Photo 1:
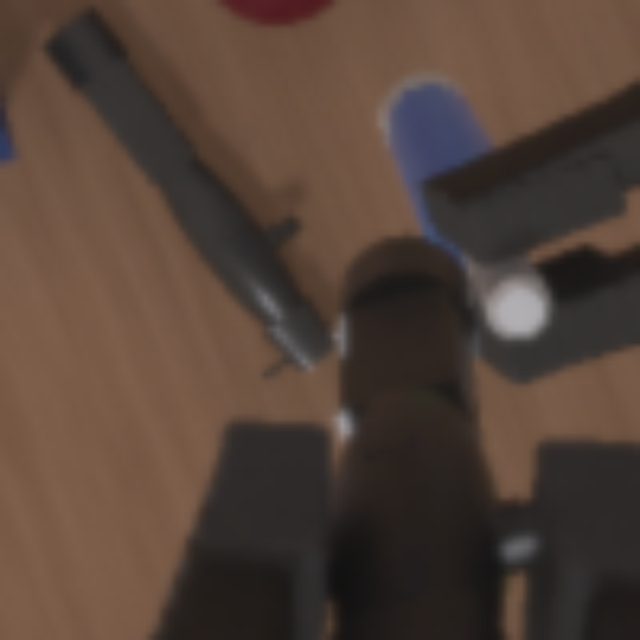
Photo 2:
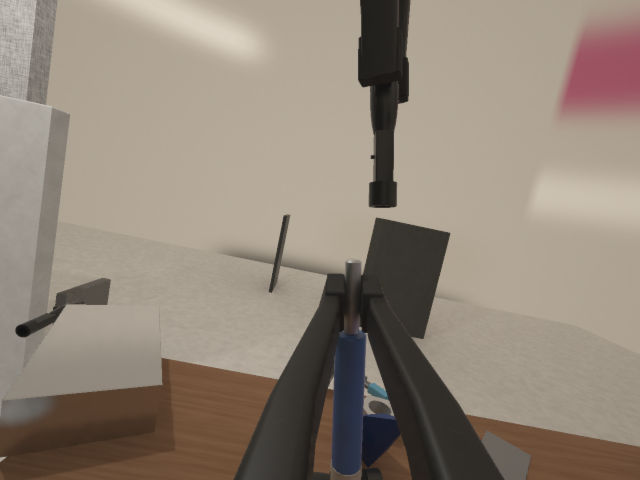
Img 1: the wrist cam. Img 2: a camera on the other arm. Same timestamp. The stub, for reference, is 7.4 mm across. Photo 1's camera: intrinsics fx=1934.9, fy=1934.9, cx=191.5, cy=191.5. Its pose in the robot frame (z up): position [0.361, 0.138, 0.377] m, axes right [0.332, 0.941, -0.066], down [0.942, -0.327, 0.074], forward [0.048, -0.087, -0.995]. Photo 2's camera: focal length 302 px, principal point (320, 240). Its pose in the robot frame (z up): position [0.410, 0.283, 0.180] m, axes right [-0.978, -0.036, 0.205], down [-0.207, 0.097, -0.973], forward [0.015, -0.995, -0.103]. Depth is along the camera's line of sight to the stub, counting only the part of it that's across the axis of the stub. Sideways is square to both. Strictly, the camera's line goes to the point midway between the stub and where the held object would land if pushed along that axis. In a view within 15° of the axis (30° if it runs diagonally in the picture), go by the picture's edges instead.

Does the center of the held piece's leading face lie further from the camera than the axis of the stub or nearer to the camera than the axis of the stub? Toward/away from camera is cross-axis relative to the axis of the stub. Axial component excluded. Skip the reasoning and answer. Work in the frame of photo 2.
further
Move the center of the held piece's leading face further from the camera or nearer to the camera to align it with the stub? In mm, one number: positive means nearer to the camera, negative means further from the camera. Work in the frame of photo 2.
12.9
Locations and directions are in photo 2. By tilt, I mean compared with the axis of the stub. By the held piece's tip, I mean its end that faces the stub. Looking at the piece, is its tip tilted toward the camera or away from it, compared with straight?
toward
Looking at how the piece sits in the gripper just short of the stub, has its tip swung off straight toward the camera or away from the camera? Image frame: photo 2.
Its tip has swung 5° toward the camera.
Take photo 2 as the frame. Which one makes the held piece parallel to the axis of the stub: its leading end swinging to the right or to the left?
left
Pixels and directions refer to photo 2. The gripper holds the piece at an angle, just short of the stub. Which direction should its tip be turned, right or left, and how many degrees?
Left, 2 degrees
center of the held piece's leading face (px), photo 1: (406, 297)
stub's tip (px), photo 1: (520, 311)
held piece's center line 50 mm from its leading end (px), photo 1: (414, 525)
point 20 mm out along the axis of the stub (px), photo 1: (550, 371)
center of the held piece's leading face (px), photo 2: (382, 206)
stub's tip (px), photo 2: (353, 259)
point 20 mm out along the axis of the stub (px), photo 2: (355, 214)
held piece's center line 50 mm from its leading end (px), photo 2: (384, 101)
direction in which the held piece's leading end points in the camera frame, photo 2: [-0.01, 1.00, 0.00]
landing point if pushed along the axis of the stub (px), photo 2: (380, 256)
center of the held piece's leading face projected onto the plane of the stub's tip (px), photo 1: (386, 232)
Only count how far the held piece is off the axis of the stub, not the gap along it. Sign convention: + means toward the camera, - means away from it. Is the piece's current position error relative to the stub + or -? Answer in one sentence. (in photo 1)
The error is +.
